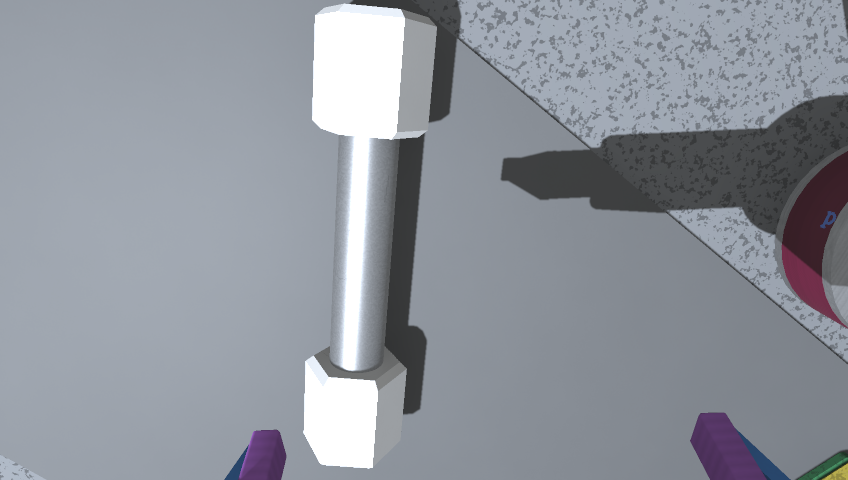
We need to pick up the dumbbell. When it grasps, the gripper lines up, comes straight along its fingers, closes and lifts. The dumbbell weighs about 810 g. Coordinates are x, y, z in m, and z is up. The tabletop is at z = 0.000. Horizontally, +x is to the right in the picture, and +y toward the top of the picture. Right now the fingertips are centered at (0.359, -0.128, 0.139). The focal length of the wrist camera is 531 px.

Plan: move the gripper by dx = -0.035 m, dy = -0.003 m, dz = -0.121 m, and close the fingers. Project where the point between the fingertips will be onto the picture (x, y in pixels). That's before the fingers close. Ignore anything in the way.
(372, 259)

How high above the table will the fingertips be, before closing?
0.018 m

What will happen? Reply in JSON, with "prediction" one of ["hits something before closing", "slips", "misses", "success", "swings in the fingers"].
{"prediction": "success"}
